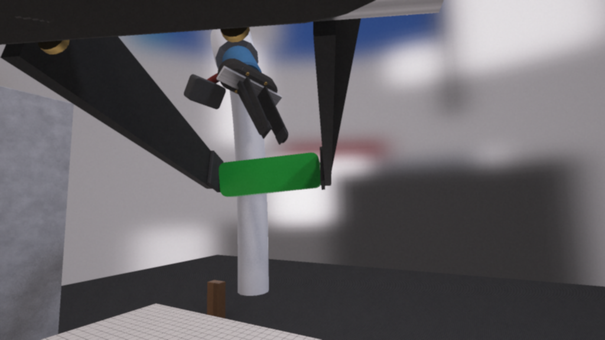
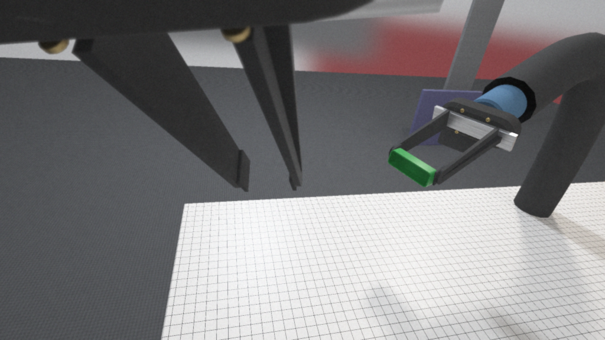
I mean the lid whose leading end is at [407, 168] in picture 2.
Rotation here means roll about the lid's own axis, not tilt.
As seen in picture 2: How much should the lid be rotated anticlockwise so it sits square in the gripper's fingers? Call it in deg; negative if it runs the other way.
4.5
